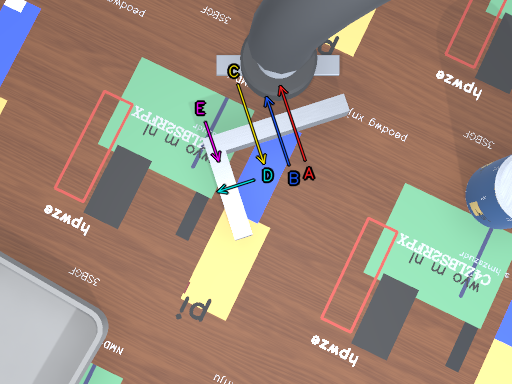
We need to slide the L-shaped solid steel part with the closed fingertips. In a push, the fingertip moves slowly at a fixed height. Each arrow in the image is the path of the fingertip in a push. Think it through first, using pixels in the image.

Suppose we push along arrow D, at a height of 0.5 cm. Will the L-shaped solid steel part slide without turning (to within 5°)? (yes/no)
Center of mass: (259, 152)
Path: (253, 180) to (218, 191)
Looking along the push, its line passes 2.6 cm left of the center of mass.
Pushing on the left turns it clockwise.
Answer: no
